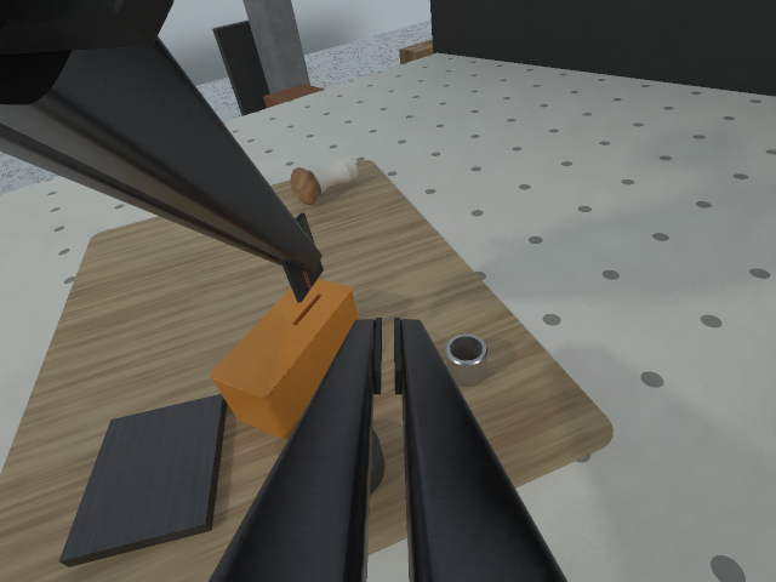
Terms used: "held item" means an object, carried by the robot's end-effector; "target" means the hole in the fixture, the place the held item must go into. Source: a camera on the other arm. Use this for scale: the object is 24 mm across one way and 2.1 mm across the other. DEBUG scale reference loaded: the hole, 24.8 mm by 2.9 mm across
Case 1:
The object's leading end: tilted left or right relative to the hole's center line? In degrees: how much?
right, 2 degrees

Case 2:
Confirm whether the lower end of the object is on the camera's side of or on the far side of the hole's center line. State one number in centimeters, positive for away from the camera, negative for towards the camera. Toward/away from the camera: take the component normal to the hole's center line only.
-1.4

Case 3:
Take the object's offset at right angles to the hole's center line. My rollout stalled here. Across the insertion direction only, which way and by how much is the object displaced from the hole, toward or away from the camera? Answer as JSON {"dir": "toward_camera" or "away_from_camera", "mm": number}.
{"dir": "toward_camera", "mm": 14}
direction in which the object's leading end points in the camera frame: [0.17, 0.76, 0.62]

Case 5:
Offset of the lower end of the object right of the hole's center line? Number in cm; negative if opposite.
0.5
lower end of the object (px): (311,285)
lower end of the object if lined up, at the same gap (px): (295,273)
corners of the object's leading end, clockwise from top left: (320,270), (323,270), (301,302), (297,302)
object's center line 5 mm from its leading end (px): (308,277)
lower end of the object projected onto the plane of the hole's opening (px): (322,322)

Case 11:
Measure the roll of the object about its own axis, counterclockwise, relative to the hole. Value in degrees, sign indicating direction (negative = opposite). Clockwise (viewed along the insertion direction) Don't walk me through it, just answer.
8

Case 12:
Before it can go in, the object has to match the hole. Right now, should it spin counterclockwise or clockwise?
clockwise

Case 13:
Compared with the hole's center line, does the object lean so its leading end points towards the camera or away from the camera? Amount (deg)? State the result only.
towards, 2 degrees
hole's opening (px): (307,308)
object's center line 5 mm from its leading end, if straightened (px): (308,277)

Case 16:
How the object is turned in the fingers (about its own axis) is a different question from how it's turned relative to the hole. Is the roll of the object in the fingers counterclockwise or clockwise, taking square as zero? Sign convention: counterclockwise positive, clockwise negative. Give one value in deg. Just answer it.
8
